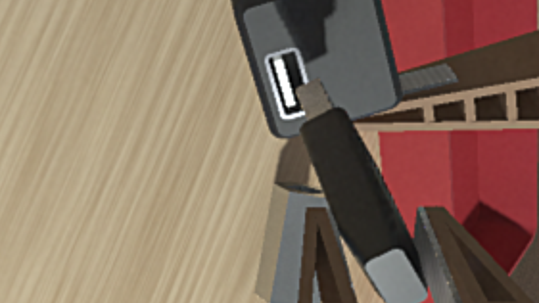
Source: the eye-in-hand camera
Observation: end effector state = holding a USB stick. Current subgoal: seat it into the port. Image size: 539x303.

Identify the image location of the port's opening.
(290, 83)

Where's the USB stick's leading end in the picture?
(321, 107)

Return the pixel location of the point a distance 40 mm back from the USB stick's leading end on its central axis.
(391, 267)

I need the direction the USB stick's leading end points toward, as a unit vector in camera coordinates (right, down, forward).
[-0.11, -0.53, 0.84]

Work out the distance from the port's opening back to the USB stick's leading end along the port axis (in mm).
11.2 mm

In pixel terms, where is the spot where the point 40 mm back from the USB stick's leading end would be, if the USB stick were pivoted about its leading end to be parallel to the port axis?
(370, 251)

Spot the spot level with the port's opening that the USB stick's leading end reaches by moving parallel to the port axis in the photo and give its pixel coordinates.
(310, 76)

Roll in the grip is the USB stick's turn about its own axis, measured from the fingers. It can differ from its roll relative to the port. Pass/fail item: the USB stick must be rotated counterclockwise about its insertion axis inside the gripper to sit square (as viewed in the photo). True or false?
False

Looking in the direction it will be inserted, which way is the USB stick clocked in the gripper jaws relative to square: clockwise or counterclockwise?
Counterclockwise

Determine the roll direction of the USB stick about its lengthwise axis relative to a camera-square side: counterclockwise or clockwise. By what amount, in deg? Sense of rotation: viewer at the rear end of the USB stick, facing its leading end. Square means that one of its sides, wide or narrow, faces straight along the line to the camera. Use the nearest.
counterclockwise, 6°

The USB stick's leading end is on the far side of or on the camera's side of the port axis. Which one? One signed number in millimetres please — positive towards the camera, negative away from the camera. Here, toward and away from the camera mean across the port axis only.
+0.1

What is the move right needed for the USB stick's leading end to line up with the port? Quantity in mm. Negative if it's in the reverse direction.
-3.9

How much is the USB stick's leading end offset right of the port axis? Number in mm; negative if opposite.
+3.9

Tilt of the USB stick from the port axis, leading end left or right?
left

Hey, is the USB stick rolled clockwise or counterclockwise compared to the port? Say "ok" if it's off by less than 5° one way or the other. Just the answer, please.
counterclockwise

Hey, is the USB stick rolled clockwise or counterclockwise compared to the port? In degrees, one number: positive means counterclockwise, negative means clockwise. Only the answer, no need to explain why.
+12

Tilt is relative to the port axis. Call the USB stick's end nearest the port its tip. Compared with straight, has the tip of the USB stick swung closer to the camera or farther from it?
closer

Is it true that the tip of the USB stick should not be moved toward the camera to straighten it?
Yes
